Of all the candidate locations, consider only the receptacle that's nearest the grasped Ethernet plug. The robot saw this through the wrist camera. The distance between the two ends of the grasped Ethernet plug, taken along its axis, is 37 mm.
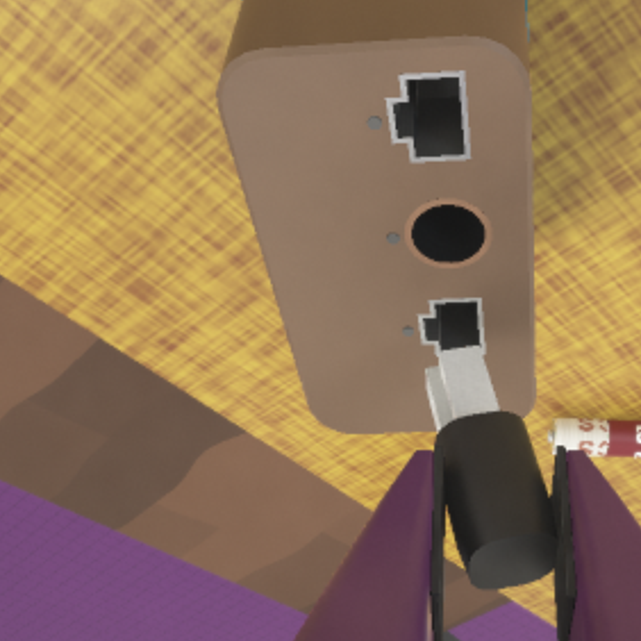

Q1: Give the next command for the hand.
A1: Swing the grasped Ethernet plug's back end 12° left, pivoting on its tip. Roll it 4° counterclockwise, as seen from its back end. Move the grasped Ethernet plug 1.7 mm farther from the camera. Then push it straight in.
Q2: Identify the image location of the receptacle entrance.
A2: (458, 328)
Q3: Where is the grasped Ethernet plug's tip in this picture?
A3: (458, 372)
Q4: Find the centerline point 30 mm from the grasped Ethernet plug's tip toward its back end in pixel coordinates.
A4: (502, 521)
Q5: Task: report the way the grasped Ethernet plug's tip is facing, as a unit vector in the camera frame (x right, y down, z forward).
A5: [-0.21, -0.76, 0.61]
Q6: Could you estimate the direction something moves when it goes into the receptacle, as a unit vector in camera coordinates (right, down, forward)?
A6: [0.00, -0.78, 0.62]
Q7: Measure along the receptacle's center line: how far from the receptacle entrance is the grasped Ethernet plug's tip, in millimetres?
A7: 11.9 mm
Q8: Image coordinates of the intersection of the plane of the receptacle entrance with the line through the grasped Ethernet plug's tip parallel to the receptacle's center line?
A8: (459, 320)
